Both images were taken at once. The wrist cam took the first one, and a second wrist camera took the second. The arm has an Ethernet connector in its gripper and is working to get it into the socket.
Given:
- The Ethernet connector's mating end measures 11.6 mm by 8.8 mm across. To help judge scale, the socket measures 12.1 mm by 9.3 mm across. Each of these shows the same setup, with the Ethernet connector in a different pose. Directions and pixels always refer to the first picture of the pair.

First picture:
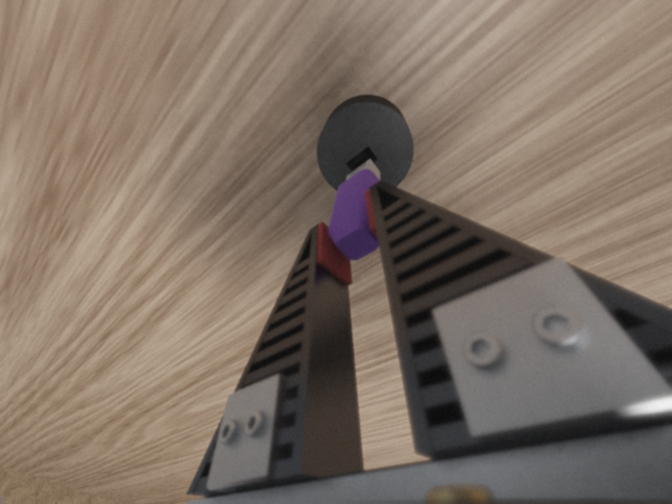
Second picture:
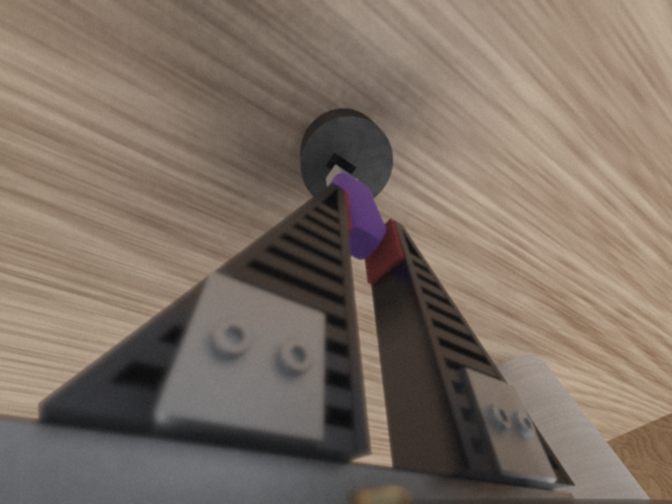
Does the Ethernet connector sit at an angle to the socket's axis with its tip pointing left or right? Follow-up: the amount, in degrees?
Right, 1 deg
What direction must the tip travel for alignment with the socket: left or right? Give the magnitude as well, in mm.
Left, 1 mm
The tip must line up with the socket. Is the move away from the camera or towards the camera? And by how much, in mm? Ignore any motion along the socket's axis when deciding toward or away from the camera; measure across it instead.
Towards, 1 mm
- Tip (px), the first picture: (363, 173)

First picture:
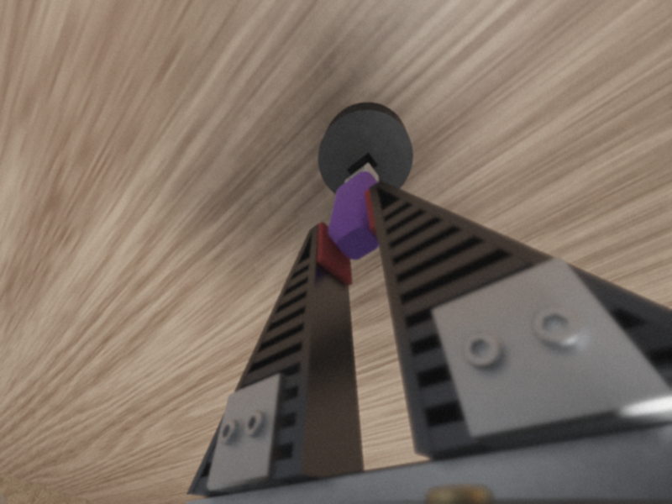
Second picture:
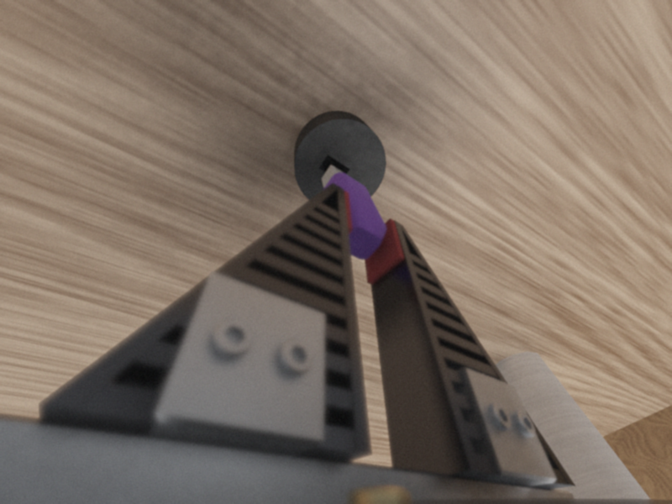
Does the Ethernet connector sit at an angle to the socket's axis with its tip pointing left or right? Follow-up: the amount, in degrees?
0 deg
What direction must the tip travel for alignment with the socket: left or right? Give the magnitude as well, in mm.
0 mm
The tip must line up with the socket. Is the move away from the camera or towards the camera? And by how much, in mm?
0 mm
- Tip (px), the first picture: (361, 177)

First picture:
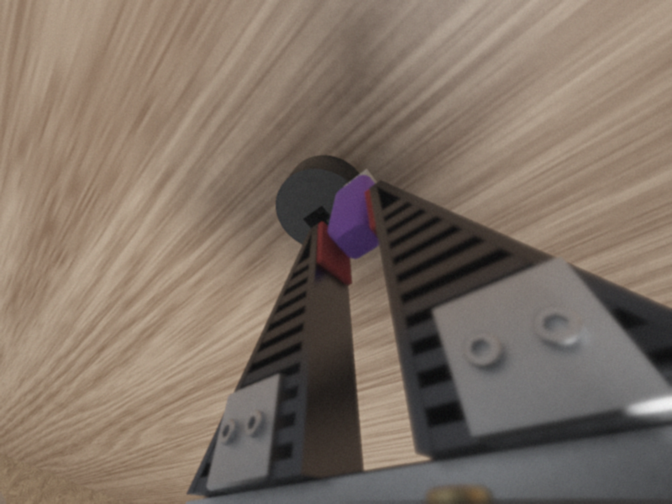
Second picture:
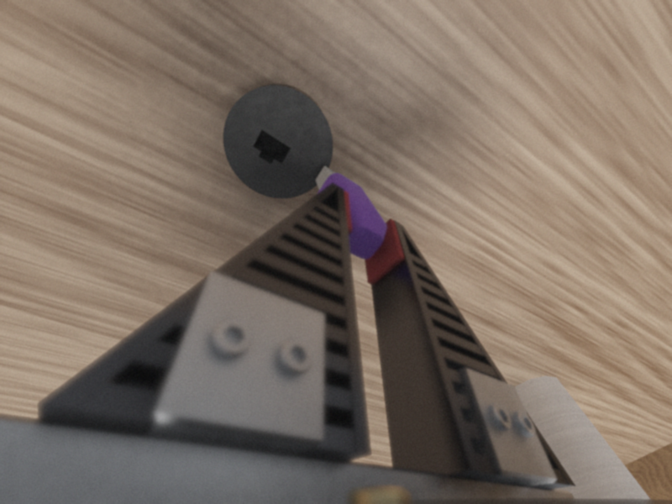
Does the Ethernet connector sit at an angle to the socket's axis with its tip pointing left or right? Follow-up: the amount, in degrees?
Left, 3 deg
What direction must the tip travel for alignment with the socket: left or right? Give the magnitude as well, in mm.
Left, 13 mm
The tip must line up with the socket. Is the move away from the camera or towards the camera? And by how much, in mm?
Away, 23 mm
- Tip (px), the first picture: (360, 183)

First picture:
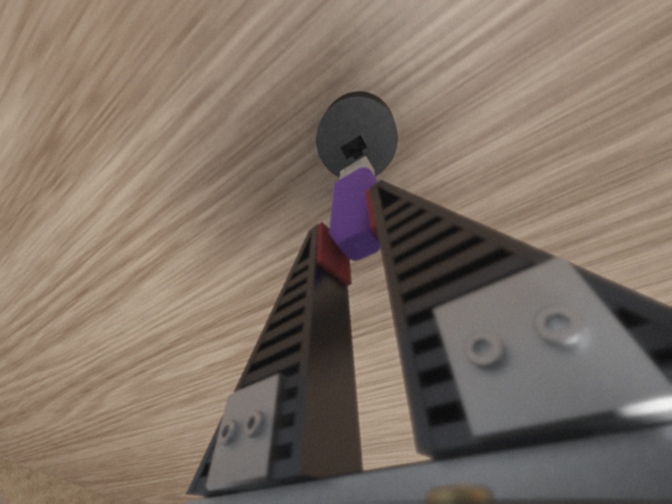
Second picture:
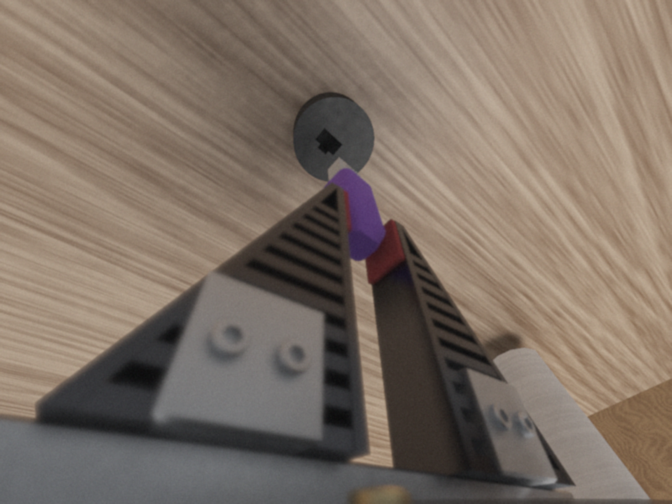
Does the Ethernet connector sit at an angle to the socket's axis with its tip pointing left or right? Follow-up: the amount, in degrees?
Left, 3 deg
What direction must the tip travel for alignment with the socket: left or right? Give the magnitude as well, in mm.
Left, 3 mm
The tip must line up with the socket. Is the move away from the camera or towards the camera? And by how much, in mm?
Away, 2 mm
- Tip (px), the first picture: (357, 170)

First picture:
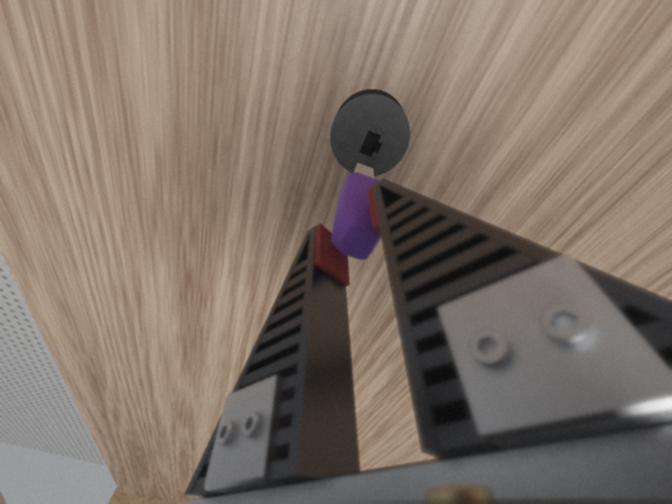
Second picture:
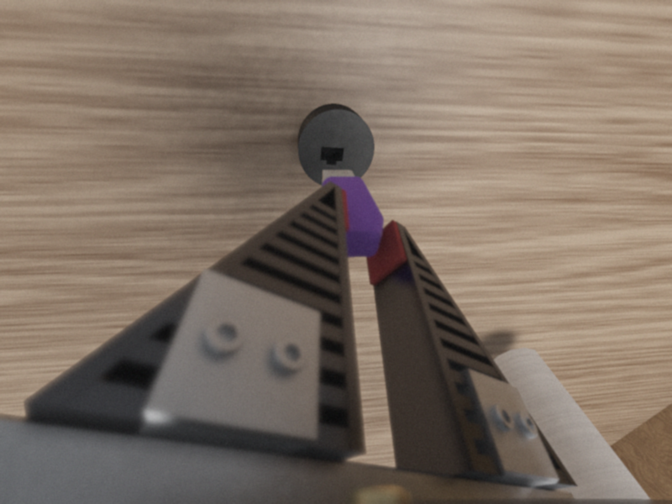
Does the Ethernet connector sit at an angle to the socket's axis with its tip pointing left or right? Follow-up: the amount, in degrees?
Left, 1 deg
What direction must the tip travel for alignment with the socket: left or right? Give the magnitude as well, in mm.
Right, 4 mm
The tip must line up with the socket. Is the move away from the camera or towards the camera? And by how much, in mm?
Towards, 2 mm
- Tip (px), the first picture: (359, 178)

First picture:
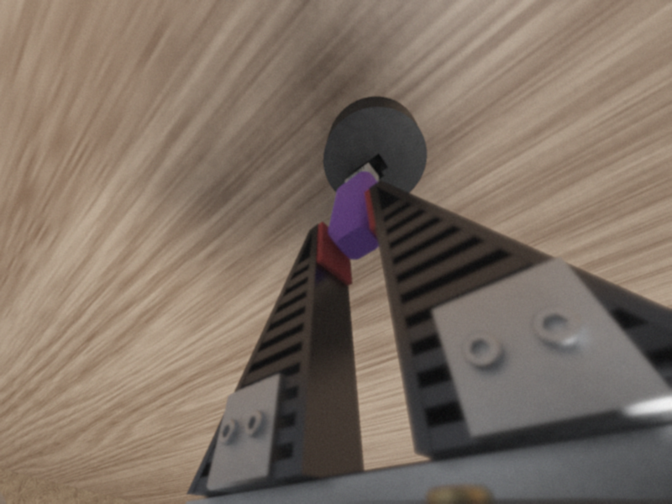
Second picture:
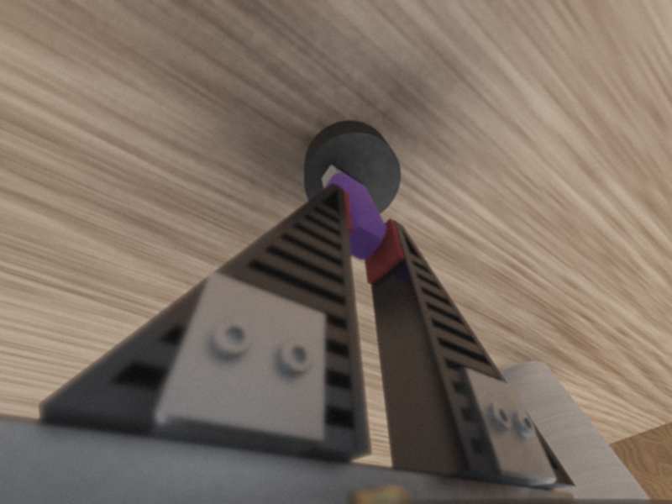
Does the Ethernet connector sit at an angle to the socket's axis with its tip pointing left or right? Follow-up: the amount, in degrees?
Right, 1 deg
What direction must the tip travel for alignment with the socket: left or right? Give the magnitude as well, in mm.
Right, 4 mm
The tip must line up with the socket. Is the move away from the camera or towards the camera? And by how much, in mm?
Towards, 2 mm
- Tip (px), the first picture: (361, 177)
